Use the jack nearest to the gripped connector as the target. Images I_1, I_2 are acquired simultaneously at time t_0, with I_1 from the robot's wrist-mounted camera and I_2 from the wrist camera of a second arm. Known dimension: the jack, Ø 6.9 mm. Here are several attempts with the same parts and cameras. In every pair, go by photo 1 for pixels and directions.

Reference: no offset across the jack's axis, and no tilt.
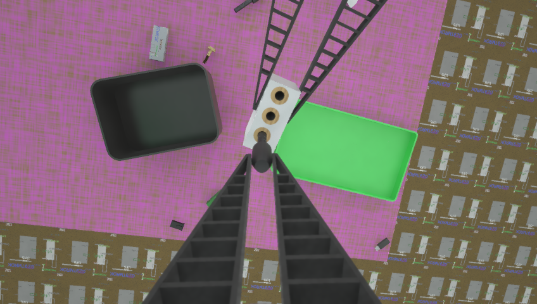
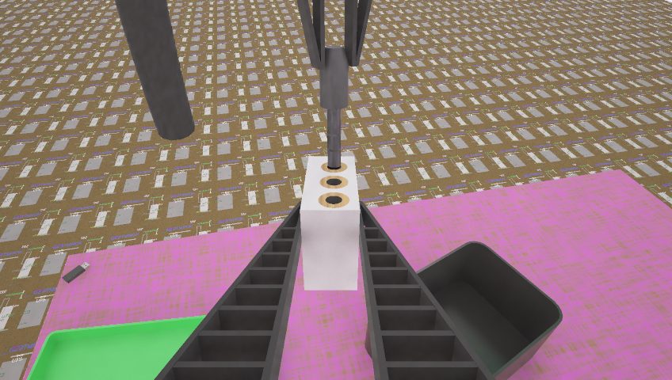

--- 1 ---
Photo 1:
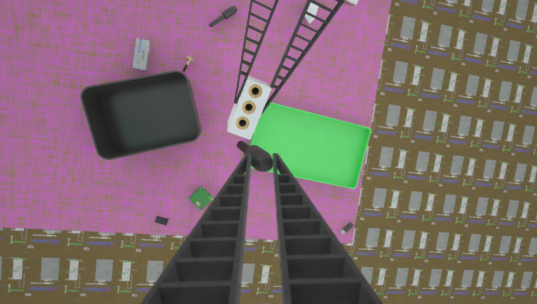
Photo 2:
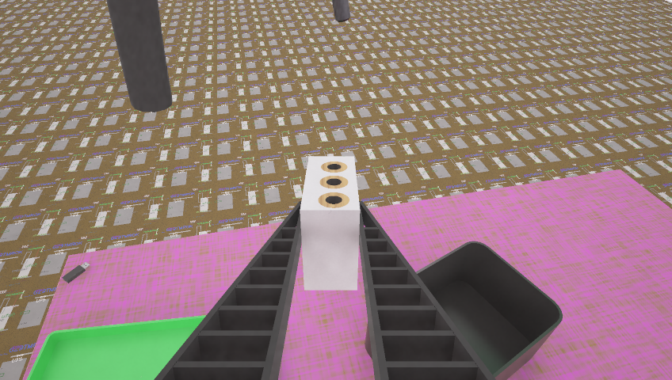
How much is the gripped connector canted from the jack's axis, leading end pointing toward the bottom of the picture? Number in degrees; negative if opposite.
5

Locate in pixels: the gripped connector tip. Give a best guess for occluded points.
(240, 144)

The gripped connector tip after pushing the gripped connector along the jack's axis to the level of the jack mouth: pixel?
(238, 123)

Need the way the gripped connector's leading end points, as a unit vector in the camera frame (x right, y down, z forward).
[-0.36, -0.23, 0.91]

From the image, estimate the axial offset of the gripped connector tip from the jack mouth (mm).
65 mm

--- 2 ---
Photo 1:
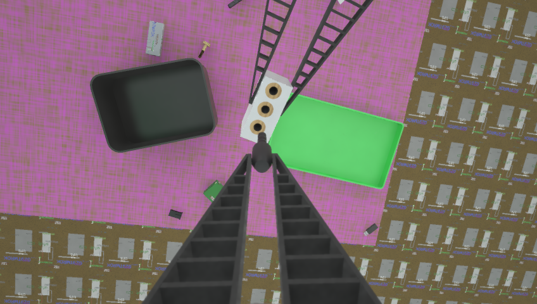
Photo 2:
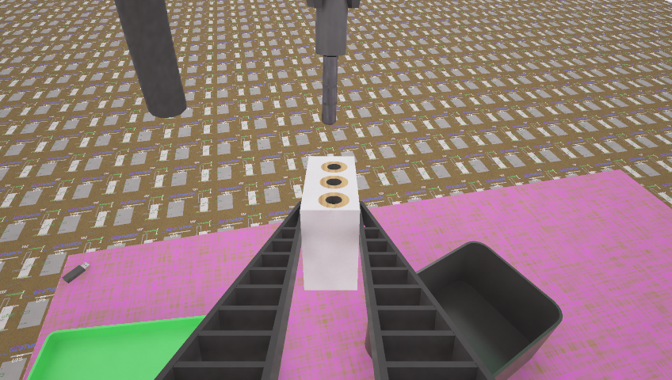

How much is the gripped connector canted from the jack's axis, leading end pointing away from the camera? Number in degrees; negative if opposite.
2

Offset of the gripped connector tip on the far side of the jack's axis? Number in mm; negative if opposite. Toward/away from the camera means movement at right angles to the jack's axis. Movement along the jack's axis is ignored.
-1

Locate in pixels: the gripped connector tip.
(262, 135)

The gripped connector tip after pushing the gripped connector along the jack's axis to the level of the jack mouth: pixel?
(261, 125)

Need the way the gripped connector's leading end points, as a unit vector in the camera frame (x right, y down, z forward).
[-0.02, -0.37, 0.93]

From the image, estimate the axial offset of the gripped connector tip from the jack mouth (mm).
23 mm

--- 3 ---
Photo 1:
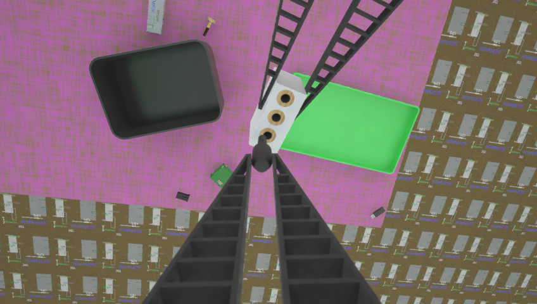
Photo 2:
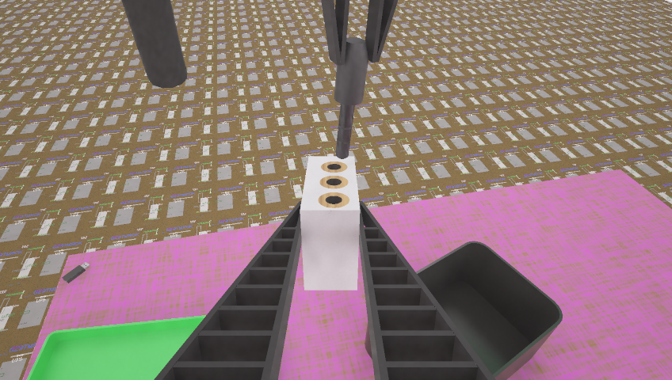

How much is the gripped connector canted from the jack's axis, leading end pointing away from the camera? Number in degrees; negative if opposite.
12

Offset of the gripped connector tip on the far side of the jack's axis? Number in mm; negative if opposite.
0

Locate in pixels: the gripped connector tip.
(262, 138)

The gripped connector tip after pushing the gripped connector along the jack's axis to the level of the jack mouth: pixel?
(262, 135)

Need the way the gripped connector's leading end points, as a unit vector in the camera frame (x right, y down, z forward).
[-0.01, -0.33, 0.94]

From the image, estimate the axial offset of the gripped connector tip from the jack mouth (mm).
5 mm
